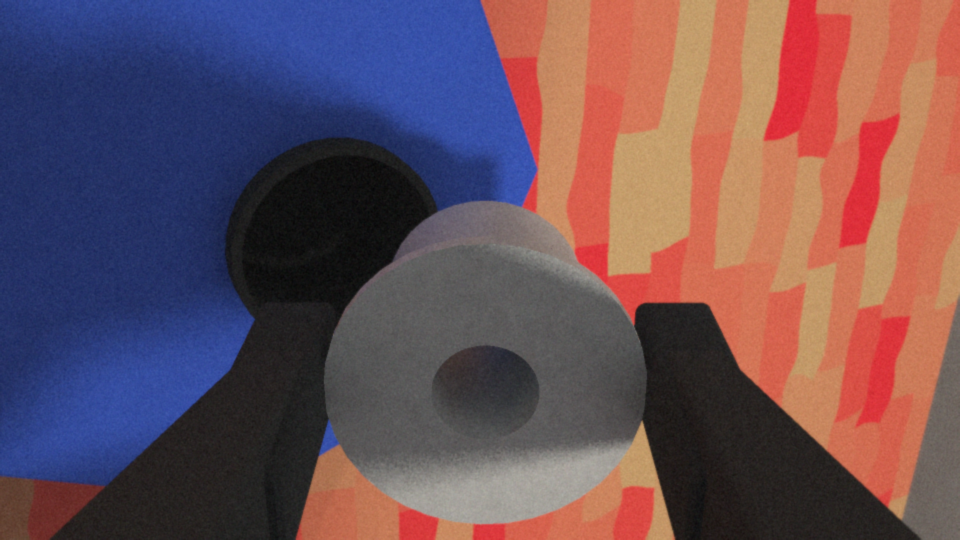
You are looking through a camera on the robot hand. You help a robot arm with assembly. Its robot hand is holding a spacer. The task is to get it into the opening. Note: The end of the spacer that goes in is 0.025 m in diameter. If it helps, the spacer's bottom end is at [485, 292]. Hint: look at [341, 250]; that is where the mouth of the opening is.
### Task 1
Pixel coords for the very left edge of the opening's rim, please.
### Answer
[242, 267]
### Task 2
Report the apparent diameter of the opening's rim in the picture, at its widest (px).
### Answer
197 px
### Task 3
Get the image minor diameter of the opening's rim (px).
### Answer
174 px
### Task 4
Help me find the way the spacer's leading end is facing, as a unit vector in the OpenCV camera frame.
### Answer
[0.00, -0.40, 0.92]
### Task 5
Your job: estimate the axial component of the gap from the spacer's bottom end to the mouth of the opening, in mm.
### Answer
23.9 mm
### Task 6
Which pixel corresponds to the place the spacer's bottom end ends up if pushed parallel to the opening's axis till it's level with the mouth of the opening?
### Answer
[416, 229]
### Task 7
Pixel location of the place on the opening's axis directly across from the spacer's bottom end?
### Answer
[399, 319]
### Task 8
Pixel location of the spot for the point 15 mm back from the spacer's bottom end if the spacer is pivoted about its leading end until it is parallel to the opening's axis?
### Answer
[541, 344]
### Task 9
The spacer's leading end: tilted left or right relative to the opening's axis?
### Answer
right
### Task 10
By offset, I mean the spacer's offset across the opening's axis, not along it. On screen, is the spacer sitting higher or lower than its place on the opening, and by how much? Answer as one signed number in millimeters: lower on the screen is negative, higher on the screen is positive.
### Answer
+1.3 mm
